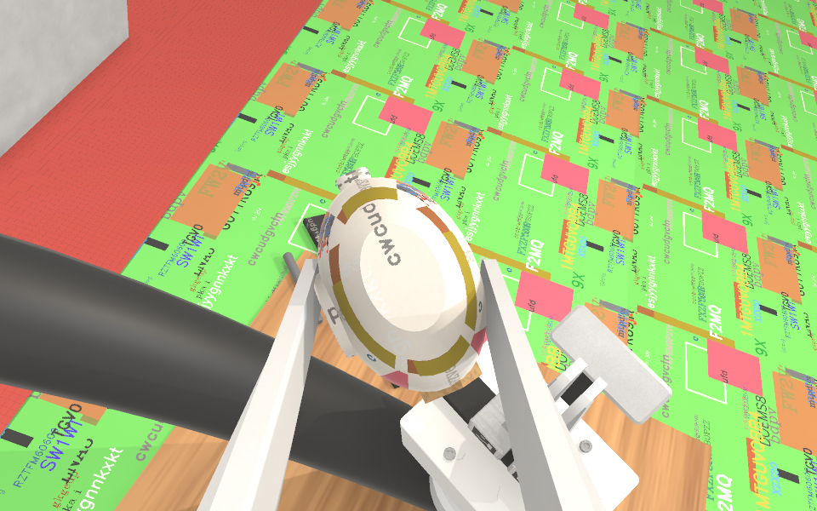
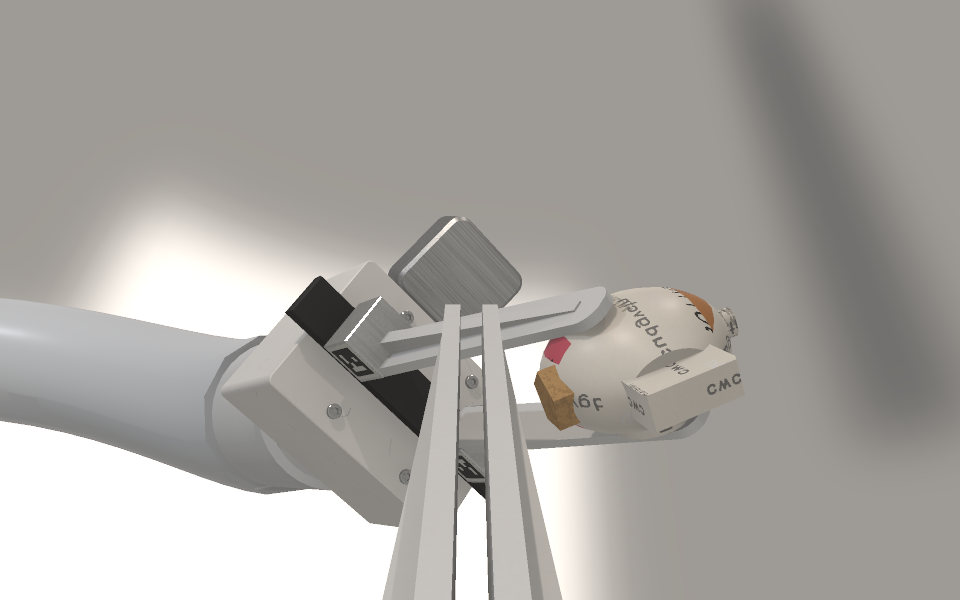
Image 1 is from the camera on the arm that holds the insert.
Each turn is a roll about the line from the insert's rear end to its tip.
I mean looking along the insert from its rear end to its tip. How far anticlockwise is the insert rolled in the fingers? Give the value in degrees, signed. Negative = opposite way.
25
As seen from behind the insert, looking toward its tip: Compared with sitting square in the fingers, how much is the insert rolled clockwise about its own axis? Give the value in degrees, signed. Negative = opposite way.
-25
